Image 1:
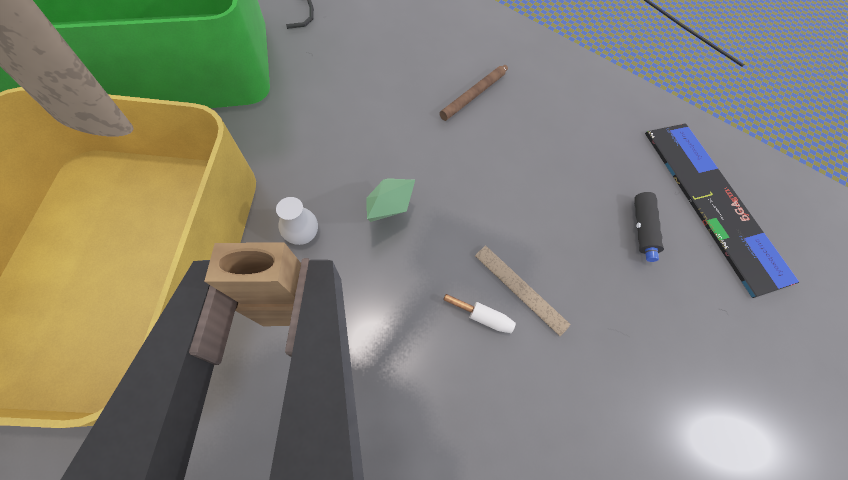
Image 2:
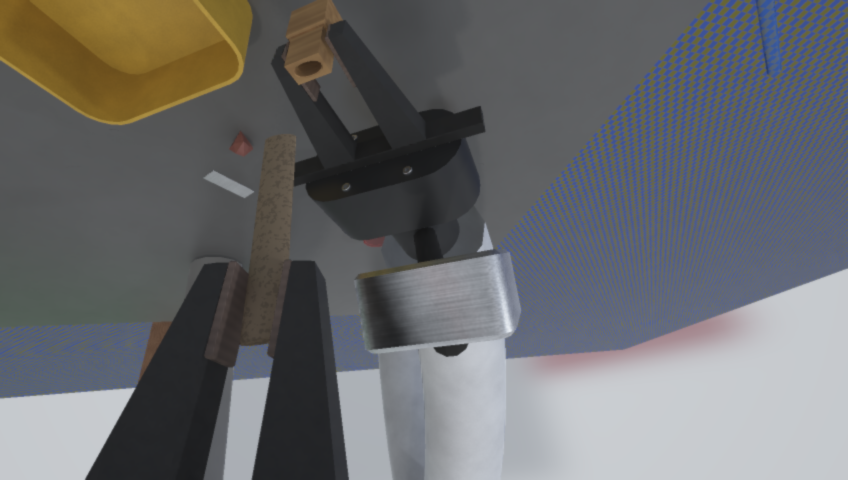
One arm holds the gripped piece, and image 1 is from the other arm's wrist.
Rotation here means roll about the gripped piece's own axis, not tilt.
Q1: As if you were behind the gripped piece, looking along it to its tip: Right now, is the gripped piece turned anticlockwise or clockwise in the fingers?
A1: Anticlockwise
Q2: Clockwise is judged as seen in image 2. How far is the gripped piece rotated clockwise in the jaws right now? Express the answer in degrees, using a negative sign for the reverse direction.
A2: -6
